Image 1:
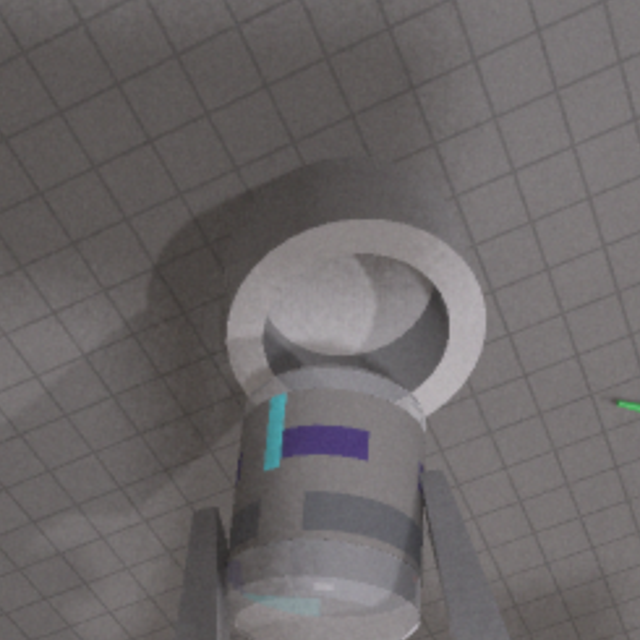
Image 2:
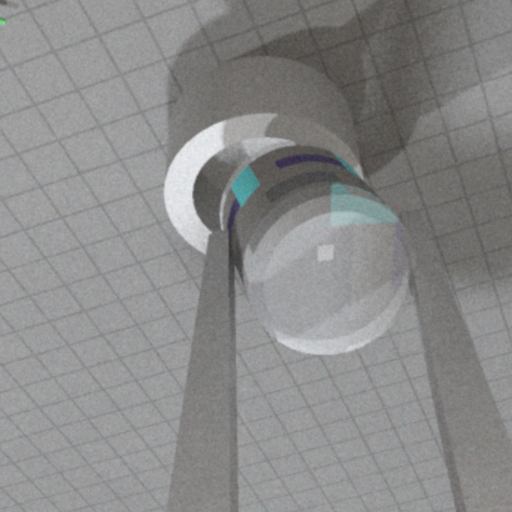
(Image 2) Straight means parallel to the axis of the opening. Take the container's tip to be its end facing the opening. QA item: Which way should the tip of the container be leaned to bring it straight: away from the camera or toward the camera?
The tip should be leaned 20° toward the camera.
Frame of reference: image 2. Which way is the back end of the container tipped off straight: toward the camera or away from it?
The back end is tipped toward the camera.
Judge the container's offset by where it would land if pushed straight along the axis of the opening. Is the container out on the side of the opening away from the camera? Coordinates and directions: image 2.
No
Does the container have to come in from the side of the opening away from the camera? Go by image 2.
No
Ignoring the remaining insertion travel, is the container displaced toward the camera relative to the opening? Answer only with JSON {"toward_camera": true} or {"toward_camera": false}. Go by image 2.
{"toward_camera": true}
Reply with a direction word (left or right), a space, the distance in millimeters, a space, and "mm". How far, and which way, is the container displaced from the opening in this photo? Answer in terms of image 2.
right 4.8 mm
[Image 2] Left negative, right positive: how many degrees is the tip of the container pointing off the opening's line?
-10°
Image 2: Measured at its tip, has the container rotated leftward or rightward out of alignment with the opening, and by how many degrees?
Leftward, 10°
